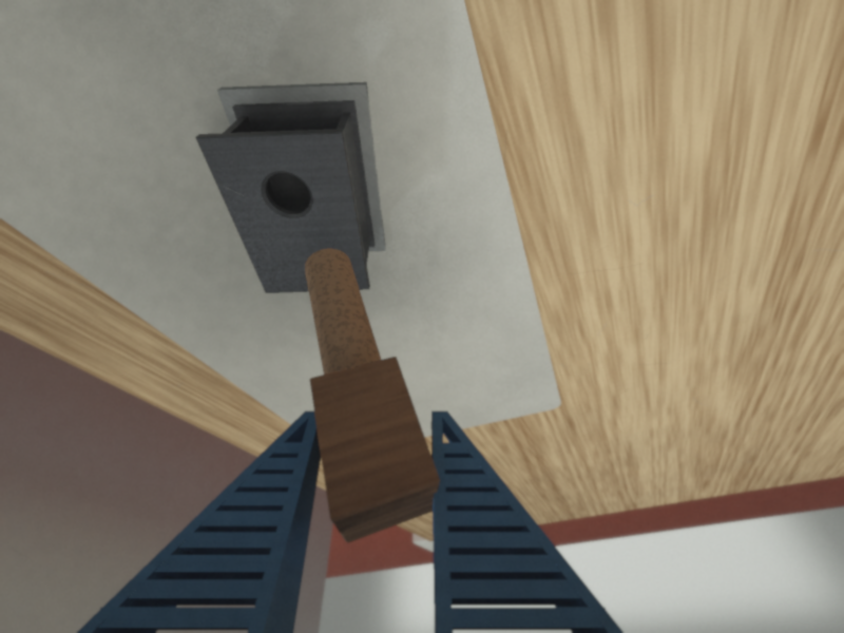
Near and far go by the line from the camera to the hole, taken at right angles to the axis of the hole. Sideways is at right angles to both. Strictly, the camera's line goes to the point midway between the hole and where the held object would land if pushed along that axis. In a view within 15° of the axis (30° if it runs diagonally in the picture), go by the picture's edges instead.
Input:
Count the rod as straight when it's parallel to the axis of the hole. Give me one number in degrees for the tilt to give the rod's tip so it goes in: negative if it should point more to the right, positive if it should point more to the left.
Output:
-16°
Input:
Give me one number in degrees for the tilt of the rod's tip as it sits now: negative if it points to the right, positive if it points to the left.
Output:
+16°
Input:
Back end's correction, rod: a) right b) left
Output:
b
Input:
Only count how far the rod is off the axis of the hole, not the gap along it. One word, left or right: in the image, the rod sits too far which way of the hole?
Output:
right
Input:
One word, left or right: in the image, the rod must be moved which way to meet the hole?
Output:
left
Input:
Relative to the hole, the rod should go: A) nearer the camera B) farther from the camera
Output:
A
